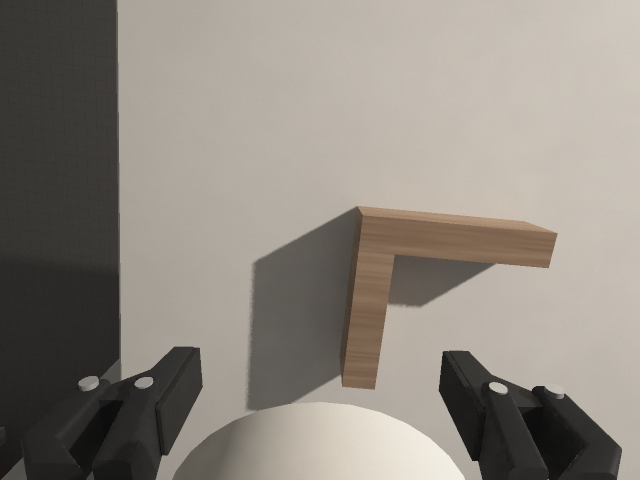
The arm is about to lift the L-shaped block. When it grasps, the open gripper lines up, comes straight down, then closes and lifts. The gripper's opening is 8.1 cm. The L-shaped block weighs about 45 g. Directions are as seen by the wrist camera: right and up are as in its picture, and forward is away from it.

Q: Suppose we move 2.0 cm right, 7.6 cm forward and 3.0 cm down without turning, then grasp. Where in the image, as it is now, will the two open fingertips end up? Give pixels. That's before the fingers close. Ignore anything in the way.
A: [282, 372] and [430, 374]

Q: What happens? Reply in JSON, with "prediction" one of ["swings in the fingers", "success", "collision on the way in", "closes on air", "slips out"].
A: {"prediction": "success"}

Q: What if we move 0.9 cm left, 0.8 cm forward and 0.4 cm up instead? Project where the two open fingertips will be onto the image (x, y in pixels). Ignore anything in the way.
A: [183, 348] and [406, 351]

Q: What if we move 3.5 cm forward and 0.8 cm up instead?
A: [228, 320] and [413, 323]

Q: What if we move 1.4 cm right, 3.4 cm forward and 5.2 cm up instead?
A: [259, 219] and [446, 221]

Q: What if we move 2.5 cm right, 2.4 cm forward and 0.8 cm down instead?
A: [282, 364] and [481, 367]
